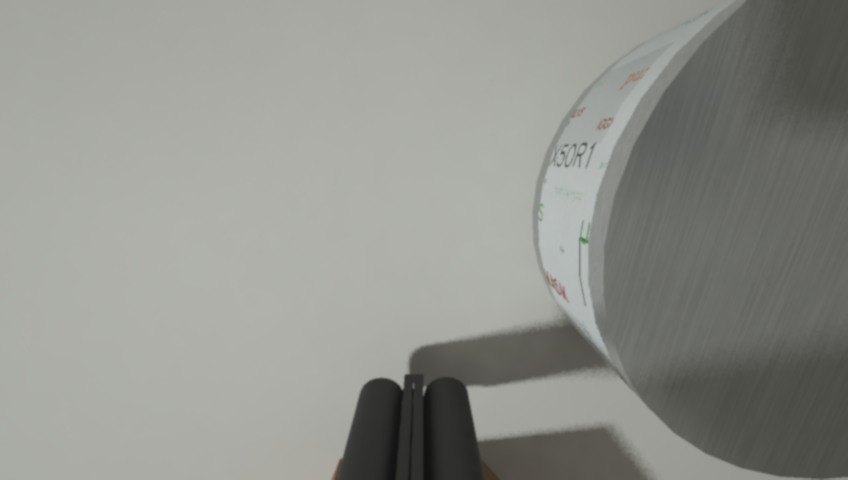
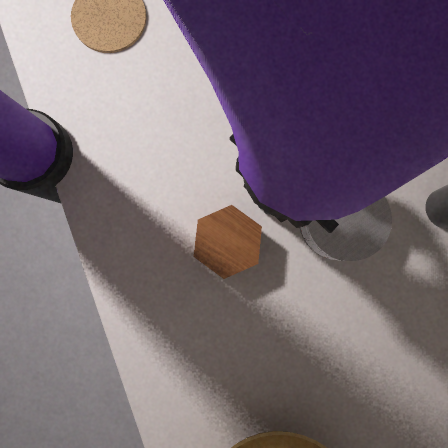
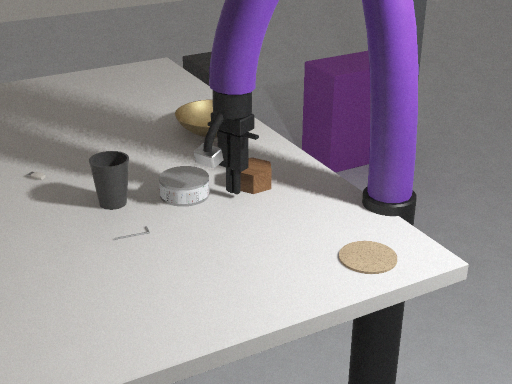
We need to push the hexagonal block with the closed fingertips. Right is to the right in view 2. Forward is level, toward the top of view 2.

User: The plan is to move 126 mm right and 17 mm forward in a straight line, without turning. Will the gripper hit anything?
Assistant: Yes
